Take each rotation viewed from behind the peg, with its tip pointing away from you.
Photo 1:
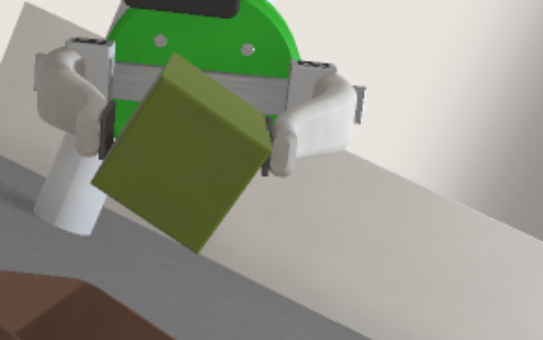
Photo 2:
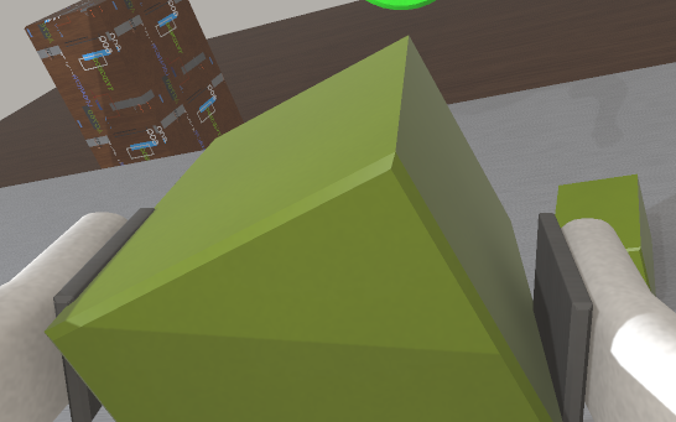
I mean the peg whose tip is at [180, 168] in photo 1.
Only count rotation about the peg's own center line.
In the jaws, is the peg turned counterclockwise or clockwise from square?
counterclockwise
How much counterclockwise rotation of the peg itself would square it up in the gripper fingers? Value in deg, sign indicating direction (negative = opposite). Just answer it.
-29
